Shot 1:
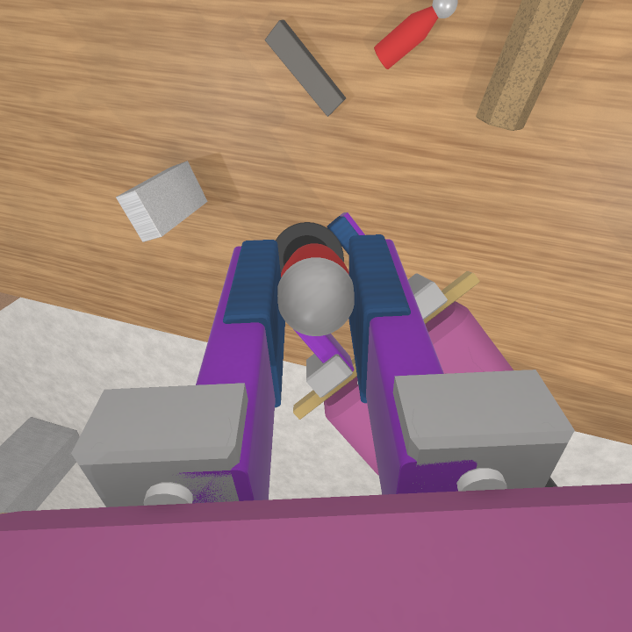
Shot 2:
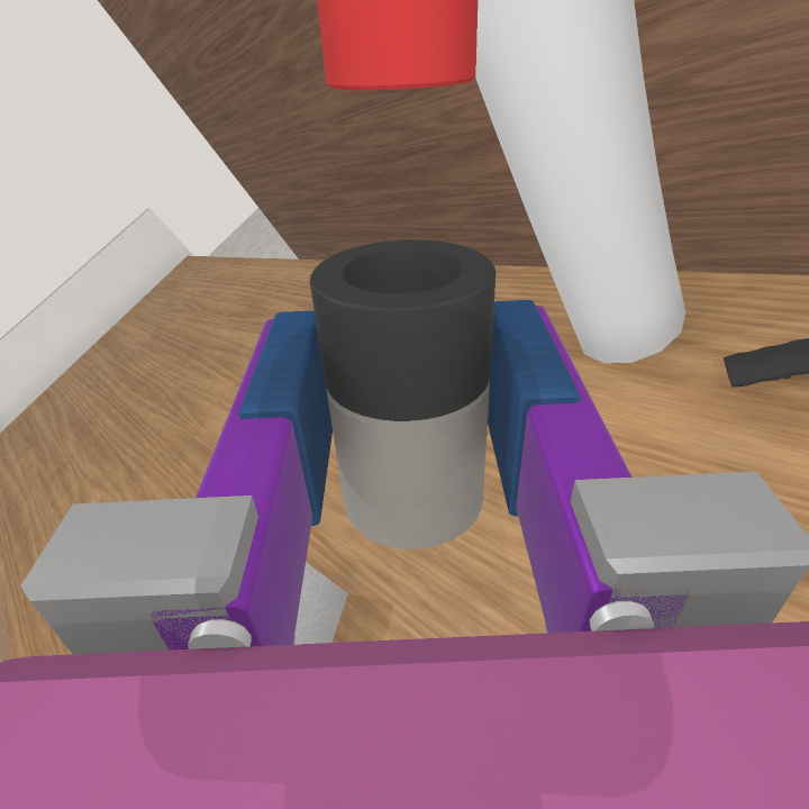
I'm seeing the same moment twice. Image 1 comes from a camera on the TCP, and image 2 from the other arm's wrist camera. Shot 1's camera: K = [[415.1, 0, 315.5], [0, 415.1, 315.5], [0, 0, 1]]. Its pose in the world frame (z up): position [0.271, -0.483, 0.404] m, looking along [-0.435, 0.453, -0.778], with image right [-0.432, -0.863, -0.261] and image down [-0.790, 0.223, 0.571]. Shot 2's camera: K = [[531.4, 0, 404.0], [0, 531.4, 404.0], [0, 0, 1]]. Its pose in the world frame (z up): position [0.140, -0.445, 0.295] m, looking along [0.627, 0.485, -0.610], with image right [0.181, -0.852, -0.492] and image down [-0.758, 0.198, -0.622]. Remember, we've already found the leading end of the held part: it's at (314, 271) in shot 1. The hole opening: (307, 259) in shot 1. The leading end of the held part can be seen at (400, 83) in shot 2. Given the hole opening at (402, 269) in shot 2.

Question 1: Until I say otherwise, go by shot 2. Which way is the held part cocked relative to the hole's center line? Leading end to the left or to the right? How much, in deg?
0°
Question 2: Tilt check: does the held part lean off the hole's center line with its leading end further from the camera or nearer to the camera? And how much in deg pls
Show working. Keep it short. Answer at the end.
If it were straight, the held part would be seen about 86° from end-on
It's seen about 86° from end-on
Its rear end leans 86 - 86 = 0°
Answer: 0°
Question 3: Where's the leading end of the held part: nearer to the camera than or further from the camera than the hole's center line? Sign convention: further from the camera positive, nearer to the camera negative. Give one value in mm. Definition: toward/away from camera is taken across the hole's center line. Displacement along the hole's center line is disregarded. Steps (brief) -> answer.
Leading end at (400, 83), hole at (402, 269)
Gap along the axis ≈ 27.3 mm
Pushed straight in, it lands at (409, 276)
Its miss has a component of 7.4 px nearer to the camera
Scale that way ≈ 2.22 px/mm
Offset = 7.4 / 2.22 = 3.3 mm
Answer: -3.3
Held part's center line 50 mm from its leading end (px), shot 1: (315, 292)
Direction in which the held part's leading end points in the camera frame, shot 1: [-0.01, -0.21, 0.98]
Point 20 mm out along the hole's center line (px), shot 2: (396, 138)
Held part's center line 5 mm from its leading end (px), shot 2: (399, 38)
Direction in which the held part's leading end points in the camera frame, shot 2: [0.04, 0.82, 0.57]
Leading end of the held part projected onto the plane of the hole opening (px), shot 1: (314, 264)
